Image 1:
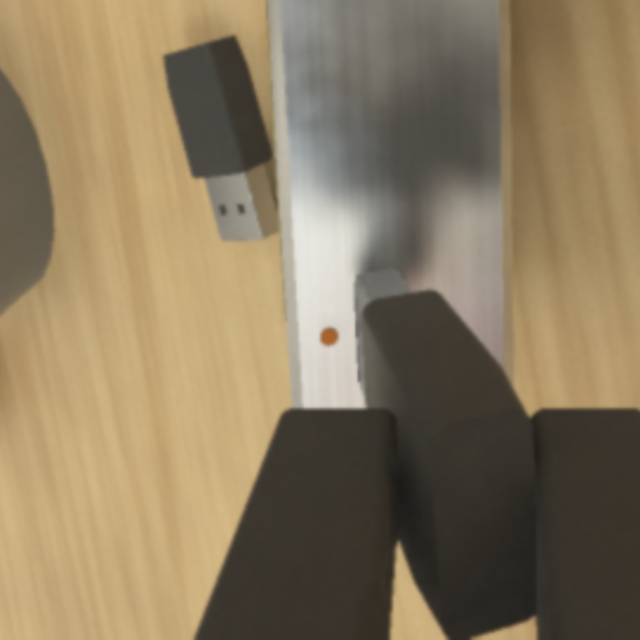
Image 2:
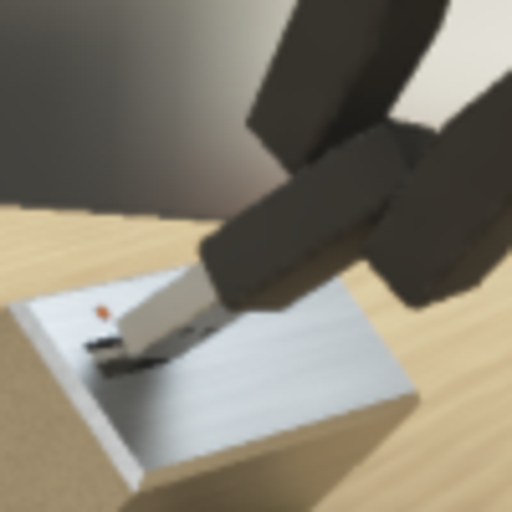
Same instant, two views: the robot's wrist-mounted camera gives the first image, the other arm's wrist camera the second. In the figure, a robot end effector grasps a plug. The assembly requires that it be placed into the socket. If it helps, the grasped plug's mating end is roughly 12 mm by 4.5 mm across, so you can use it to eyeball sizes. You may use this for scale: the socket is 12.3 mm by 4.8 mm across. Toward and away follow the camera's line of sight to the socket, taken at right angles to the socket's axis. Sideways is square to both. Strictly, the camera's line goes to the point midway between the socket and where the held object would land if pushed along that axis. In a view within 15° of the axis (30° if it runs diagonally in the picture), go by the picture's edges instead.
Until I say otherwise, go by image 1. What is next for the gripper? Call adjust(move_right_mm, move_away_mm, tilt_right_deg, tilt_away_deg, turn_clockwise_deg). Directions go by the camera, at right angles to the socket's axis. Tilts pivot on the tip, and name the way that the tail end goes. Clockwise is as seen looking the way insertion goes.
adjust(-0.1, 1.5, -11, 13, -1)
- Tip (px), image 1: (378, 328)
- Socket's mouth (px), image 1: (377, 330)
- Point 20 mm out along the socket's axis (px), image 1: (384, 477)
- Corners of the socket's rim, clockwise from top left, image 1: (353, 280), (398, 276), (401, 379), (357, 384)
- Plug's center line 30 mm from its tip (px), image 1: (466, 485)
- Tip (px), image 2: (146, 339)
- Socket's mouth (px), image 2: (128, 352)
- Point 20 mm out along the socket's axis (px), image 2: (243, 219)
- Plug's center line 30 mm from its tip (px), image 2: (386, 181)
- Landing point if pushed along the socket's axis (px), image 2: (137, 350)
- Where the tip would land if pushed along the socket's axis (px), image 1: (377, 318)
